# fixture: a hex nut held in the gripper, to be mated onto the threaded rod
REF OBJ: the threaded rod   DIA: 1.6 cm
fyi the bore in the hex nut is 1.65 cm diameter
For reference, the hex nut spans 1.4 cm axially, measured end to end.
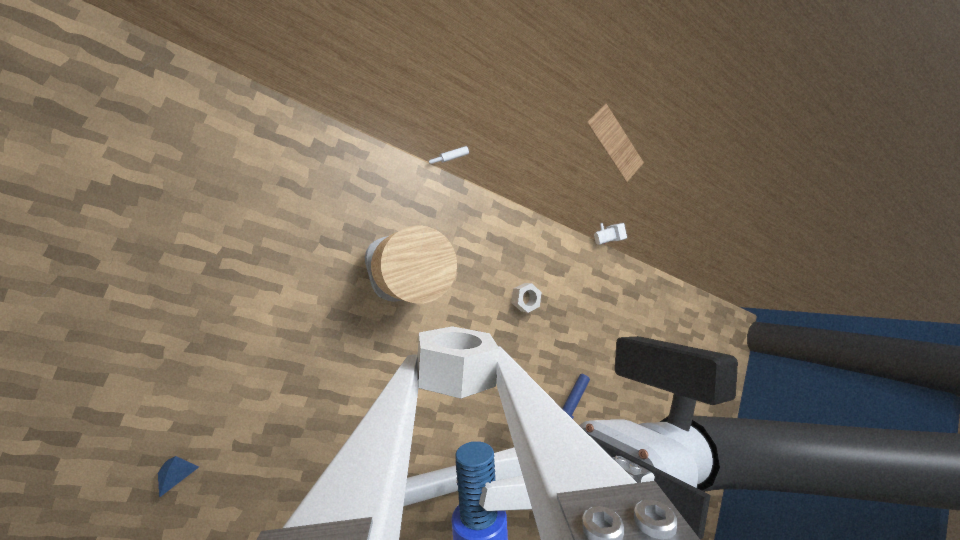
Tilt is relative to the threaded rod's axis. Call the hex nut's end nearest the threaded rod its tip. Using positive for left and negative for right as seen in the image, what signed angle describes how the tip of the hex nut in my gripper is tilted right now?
8°

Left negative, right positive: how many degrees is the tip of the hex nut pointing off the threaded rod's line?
-8°

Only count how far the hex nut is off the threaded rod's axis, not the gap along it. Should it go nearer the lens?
No

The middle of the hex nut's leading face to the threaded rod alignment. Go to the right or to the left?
right

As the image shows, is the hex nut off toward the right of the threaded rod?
No

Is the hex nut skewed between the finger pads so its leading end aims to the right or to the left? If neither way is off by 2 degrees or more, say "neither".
left
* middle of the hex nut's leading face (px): (454, 377)
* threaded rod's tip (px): (474, 452)
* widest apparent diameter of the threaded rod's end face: 36 px
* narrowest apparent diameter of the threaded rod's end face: 23 px
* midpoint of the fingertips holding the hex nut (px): (455, 361)
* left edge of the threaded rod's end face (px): (456, 454)
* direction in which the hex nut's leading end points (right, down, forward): [-0.08, 0.98, 0.16]
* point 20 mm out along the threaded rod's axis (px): (471, 406)
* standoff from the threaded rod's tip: 39 mm
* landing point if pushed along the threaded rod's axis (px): (462, 478)
